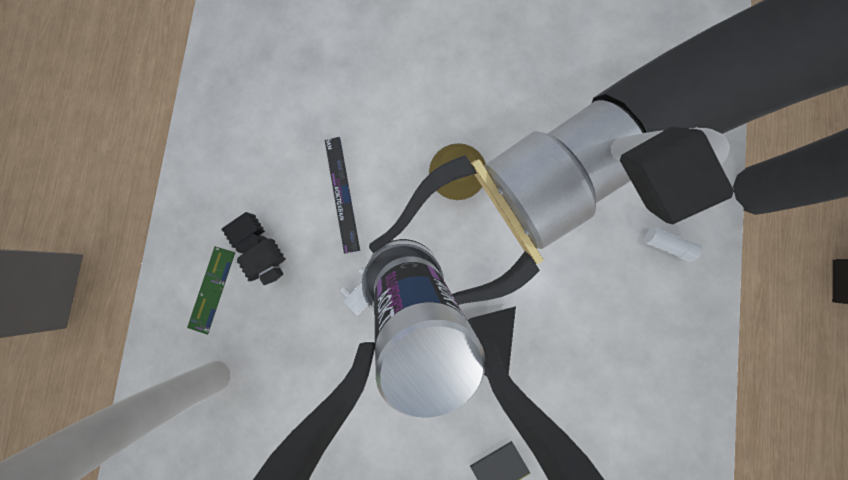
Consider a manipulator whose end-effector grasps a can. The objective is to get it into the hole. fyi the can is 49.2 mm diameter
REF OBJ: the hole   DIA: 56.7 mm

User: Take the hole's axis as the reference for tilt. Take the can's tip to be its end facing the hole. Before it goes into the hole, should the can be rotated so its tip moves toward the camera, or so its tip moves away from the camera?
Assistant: It should be rotated so its tip moves away from the camera.
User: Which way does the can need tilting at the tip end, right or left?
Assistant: Right
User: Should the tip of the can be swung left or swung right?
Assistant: It should be swung right.
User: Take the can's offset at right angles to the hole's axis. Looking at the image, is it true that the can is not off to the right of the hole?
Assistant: No
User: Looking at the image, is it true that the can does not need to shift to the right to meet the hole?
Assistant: Yes
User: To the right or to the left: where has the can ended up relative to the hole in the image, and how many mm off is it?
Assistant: To the right, 4 mm
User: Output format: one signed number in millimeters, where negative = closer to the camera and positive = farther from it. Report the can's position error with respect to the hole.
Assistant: 2
